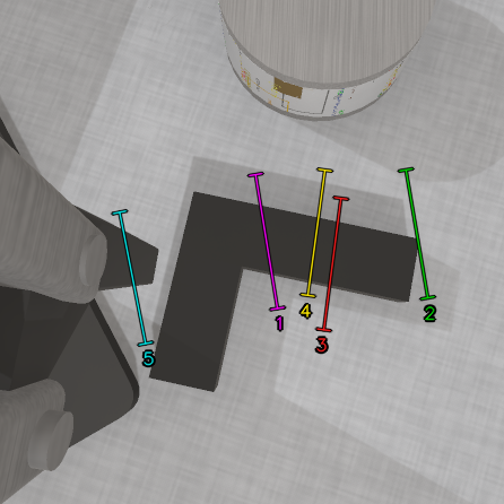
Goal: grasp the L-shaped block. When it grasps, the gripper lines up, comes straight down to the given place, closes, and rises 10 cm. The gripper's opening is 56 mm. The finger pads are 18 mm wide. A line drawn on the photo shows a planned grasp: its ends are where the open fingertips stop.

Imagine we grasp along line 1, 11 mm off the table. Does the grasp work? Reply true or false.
true
